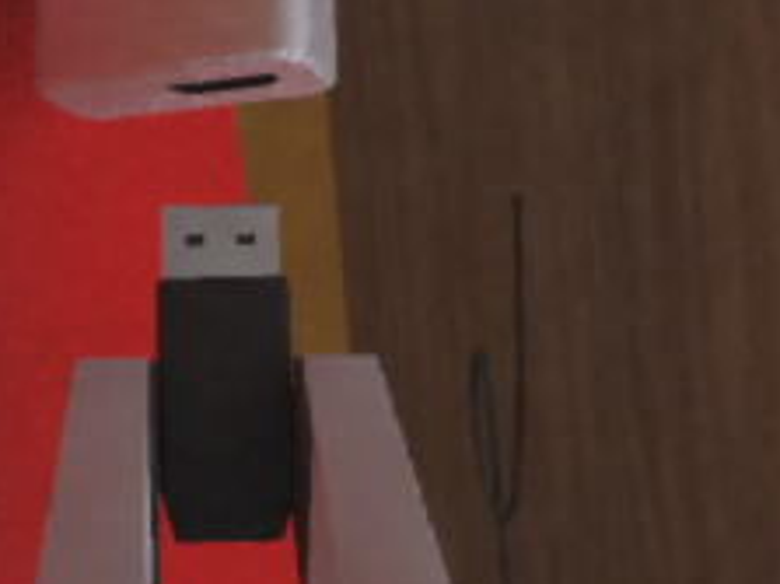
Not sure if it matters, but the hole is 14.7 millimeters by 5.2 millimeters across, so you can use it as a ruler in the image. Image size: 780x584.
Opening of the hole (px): (224, 85)
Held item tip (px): (218, 208)
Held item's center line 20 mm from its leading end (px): (223, 371)
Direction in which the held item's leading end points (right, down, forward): [-0.02, -0.99, 0.14]
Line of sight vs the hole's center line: 73.5°
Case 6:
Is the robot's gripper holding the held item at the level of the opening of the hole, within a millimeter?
No
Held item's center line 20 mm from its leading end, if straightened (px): (220, 371)
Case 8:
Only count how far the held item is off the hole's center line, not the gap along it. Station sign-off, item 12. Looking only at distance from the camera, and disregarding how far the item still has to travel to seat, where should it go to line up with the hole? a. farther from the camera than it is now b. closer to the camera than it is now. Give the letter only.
a
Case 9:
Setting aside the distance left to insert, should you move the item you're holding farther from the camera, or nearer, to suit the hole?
Farther
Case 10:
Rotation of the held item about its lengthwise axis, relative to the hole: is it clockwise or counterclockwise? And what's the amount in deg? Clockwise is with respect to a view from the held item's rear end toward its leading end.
21.8° clockwise
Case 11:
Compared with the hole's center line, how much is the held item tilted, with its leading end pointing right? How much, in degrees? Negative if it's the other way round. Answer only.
-1.2
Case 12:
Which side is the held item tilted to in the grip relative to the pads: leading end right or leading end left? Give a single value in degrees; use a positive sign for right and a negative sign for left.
-0.6
